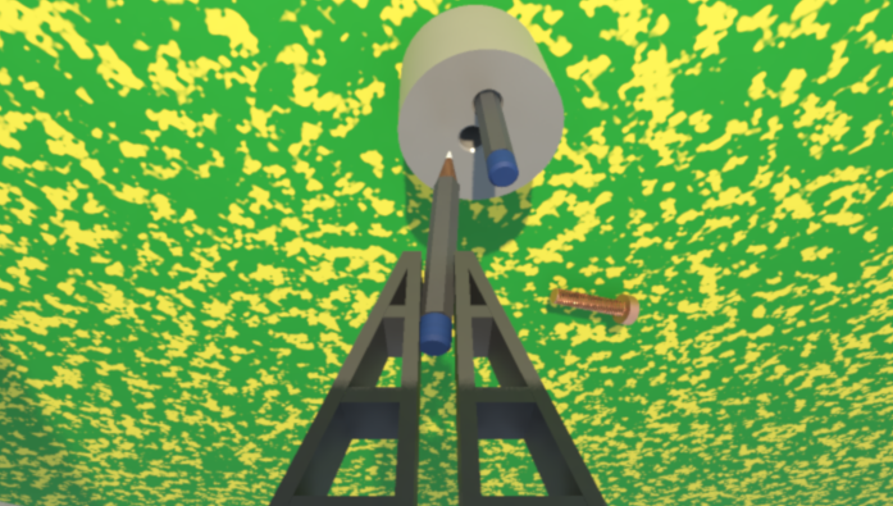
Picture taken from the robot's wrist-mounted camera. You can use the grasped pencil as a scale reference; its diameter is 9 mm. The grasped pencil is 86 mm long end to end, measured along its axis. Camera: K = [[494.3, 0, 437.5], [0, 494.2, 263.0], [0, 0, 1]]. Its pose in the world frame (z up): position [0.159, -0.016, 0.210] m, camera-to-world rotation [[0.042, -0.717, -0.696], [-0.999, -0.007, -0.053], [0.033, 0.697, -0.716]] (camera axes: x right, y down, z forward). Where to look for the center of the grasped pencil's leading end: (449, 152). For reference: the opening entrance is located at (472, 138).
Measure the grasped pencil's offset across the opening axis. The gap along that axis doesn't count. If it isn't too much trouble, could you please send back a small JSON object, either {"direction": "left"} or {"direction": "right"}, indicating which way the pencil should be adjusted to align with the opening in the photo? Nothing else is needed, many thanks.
{"direction": "right"}

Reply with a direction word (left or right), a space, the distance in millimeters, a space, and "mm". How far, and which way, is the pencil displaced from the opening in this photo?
left 9.1 mm

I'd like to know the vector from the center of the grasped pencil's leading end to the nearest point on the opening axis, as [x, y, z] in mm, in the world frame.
[2.6, -8.8, 0.0]

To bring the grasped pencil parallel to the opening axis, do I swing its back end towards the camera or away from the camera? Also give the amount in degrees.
1° towards

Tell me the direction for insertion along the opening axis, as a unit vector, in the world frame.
[0.00, 0.00, -1.00]

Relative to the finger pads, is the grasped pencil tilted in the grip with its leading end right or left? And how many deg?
4° right

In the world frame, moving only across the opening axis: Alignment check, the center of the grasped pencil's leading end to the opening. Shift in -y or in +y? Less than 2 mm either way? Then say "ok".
-y

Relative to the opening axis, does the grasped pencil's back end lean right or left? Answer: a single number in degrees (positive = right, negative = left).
-6

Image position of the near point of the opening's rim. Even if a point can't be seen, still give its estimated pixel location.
(471, 127)

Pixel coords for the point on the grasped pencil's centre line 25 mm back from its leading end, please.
(446, 195)

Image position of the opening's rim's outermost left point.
(459, 140)

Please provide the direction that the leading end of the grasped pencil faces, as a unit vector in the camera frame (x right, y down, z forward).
[0.06, -0.72, 0.69]

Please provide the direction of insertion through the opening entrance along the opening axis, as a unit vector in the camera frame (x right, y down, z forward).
[-0.03, -0.70, 0.72]

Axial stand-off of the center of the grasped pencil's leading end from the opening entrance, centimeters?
0.60 cm

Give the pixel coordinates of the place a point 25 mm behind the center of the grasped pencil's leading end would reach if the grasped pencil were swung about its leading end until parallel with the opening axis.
(453, 193)

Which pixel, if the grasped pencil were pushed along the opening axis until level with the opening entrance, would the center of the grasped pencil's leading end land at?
(448, 144)

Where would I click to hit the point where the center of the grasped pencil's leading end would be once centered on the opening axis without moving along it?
(473, 146)
